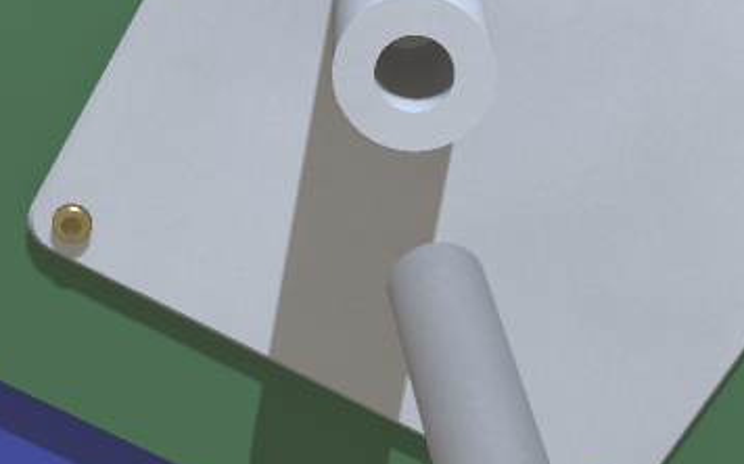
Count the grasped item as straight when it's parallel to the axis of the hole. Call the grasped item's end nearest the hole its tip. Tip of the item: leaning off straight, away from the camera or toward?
Toward
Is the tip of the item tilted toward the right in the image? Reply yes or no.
no
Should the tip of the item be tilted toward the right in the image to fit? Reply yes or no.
yes
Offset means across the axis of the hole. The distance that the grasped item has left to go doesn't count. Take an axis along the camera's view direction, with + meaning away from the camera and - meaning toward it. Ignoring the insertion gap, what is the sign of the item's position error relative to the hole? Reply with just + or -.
+
